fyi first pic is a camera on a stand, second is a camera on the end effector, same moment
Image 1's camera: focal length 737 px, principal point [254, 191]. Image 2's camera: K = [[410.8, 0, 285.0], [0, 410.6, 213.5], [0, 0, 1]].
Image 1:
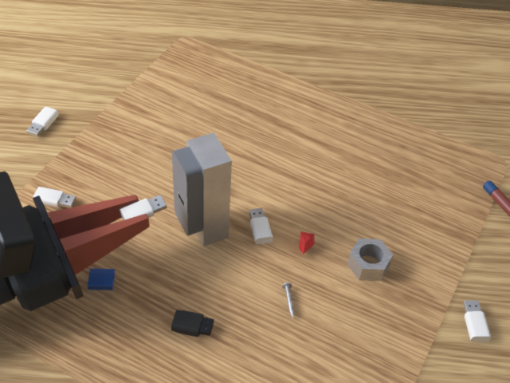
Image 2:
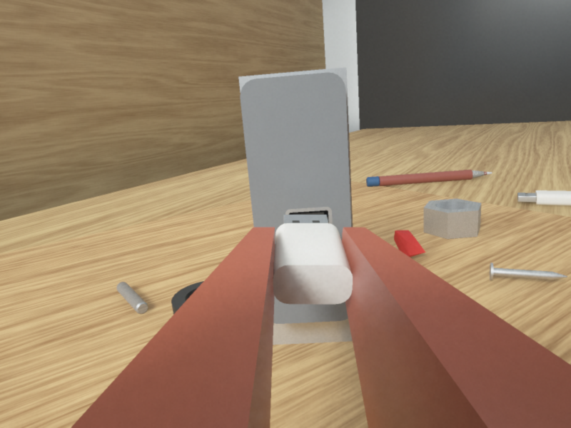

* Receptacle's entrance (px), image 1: [181, 199]
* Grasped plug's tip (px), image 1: [163, 201]
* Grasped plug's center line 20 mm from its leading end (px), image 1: [141, 210]
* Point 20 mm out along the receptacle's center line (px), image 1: [158, 206]
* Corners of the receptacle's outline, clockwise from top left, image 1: [178, 192], [184, 202], [184, 206], [178, 196]
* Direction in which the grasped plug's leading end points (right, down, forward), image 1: [0.88, -0.38, 0.29]
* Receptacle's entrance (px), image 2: [308, 218]
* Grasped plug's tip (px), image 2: [304, 221]
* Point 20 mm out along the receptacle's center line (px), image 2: [309, 239]
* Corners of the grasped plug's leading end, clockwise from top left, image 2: [283, 214], [326, 214], [326, 229], [283, 229]
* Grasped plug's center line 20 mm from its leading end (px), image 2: [308, 252]
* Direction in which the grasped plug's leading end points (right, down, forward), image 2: [0.00, -0.34, 0.94]
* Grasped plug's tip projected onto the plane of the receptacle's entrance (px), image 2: [304, 208]
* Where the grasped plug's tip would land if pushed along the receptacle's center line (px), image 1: [180, 195]

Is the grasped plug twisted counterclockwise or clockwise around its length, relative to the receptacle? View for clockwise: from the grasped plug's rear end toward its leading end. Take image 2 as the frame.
Clockwise

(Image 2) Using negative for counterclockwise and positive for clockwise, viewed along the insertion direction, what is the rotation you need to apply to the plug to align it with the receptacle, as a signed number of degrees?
-5°

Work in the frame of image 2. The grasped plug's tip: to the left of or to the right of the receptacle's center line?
Left

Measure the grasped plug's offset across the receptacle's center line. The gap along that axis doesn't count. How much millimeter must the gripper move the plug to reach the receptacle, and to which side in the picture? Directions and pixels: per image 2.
1 mm to the right

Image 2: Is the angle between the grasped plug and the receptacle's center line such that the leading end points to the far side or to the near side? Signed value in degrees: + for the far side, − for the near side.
-4

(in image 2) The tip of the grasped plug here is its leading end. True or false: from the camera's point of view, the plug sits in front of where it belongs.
True

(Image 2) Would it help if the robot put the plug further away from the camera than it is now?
Yes

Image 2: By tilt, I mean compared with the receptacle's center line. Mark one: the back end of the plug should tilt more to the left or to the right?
left

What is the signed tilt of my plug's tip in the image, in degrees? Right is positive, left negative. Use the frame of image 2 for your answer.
-3°

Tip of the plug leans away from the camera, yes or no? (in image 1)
No

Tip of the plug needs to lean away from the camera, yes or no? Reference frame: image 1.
Yes

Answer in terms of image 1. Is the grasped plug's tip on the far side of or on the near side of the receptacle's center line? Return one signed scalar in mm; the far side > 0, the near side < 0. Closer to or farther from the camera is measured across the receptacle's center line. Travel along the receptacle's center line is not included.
-2

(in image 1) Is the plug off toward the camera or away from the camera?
toward the camera
